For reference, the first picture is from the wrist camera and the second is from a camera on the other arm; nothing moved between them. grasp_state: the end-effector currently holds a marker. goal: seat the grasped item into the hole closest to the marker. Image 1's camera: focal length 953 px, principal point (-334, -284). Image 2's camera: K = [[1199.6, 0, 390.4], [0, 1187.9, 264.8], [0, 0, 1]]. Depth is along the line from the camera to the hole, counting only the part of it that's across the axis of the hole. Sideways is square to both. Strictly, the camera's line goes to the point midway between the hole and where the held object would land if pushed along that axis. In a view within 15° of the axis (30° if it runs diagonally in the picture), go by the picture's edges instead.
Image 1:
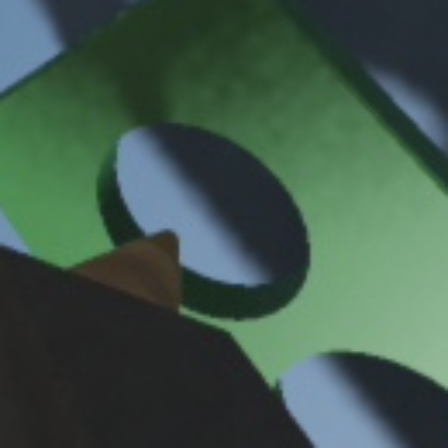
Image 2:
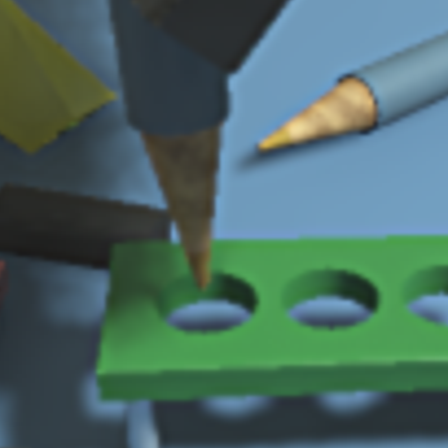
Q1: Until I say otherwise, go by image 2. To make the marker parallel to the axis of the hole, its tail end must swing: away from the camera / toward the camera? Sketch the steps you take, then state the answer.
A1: Leading end at (202, 286)
30 mm back along its center line: (181, 127)
If it were straight, that would be at (192, 133)
The difference has a component of 7.5 px away from the camera
At about 3.18 px/mm, that's 7.5 / 3.18 = 2.4 mm
Its tail end leans asin(2.4 / 30) = 5° that way, so its leading end points toward the camera
Final answer: Toward
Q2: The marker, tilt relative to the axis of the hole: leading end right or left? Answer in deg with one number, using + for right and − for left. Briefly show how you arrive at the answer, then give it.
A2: Leading end at (202, 286)
30 mm back along its center line: (181, 127)
If it were straight, that would be at (192, 133)
The difference has a component of 11.5 px left
At about 6.52 px/mm, that's 11.5 / 6.52 = 1.8 mm
Its tail end leans asin(1.8 / 30) = 3° that way, so its leading end points right
Final answer: +3
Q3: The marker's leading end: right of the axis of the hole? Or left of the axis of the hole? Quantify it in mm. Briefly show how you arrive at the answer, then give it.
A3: Leading end at (202, 286), hole at (207, 301)
Gap along the axis ≈ 4.3 mm
Pushed straight in, it lands at (203, 306)
Its miss has a component of 4.2 px left
Scale that way ≈ 5.89 px/mm
Offset = 4.2 / 5.89 = 0.7 mm
Final answer: 0.7 mm left
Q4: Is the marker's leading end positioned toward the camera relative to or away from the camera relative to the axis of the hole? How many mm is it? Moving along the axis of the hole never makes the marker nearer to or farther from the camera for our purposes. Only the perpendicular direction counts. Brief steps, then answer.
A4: Image 2: leading end at (202, 286), hole at (207, 301)
Image 1: leading end at (169, 238), hole at (196, 219)
Let g be the gap along the axis, d the offset away from image 2's camera, and s the offset to the right in image 2
s ≈ -0.7 mm
In image 2 it looks 2.7 mm out along the axis: 0.79 g + 0.61 d = 2.7
In image 1 it looks 2.7 mm out along the axis: 0.47 g - 0.81 d + 0.34 s = 2.7
Solving: g = 4.3 mm, d = -1.1 mm
Final answer: 1.1 mm toward
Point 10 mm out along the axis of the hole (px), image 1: (170, 269)
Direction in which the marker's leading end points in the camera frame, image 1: [0.63, 0.08, 0.77]
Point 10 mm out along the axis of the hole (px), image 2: (204, 255)
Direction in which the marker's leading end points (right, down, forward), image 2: [0.03, 0.85, 0.53]
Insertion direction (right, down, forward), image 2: [-0.04, 0.81, 0.59]
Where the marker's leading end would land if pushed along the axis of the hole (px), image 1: (180, 218)
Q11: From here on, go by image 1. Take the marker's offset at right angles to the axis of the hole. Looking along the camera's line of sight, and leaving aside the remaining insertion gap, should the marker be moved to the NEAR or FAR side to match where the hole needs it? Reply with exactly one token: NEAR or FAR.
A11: NEAR
